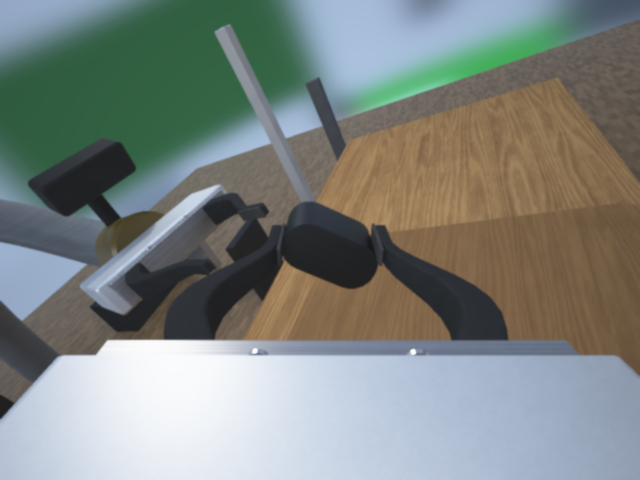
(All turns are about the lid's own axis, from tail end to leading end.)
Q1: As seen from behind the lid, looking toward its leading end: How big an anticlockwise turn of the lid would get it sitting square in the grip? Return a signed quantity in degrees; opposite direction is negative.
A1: 25.7

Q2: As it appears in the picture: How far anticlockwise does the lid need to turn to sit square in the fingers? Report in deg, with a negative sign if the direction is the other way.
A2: 25.7

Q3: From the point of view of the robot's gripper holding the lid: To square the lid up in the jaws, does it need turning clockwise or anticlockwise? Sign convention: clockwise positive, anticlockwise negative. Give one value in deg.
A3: -25.7
